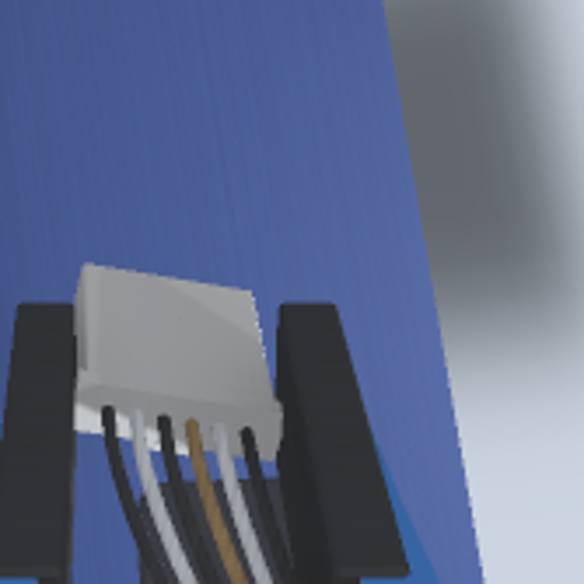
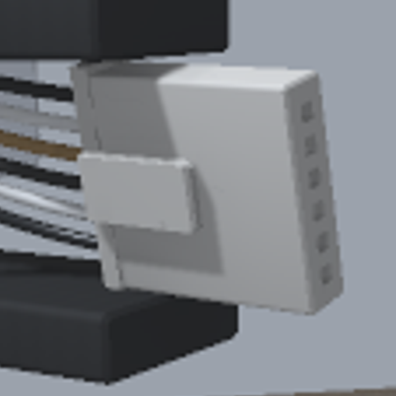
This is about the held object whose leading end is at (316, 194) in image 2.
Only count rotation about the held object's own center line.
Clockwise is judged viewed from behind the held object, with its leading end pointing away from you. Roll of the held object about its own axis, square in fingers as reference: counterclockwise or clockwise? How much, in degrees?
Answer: clockwise, 12 degrees

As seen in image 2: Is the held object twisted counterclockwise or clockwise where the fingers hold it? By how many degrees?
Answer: counterclockwise, 12 degrees

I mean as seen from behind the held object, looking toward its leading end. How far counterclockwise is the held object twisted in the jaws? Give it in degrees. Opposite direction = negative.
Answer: -12
